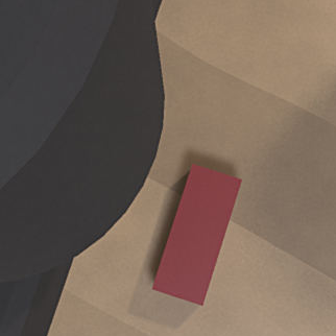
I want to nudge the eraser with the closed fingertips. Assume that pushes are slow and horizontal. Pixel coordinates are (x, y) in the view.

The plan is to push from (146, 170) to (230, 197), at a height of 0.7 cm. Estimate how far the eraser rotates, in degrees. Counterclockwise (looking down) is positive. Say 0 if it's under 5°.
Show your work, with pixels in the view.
In the view, it goes mostly right.
The center of mass is at (197, 234).
The push's line passes above the center of mass.
Pushing right, above the center of mass, turns it clockwise.
Answer: -41
